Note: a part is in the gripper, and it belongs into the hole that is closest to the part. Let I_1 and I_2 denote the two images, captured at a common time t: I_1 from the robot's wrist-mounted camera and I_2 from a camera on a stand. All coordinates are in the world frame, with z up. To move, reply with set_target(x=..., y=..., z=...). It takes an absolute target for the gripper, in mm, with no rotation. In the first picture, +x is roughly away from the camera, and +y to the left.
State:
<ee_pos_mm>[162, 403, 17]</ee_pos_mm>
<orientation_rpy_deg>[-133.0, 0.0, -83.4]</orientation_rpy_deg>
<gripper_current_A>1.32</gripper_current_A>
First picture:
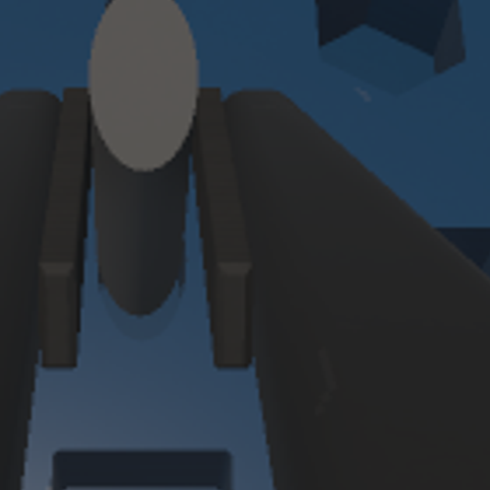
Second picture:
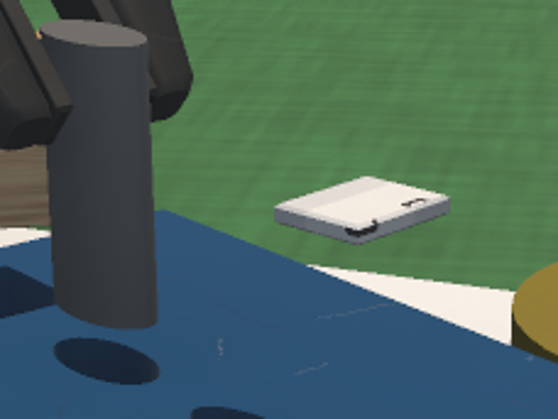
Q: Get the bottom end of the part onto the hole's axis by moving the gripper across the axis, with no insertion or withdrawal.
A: set_target(x=162, y=403, z=17)
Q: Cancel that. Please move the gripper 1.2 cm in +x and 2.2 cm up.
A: set_target(x=174, y=403, z=39)
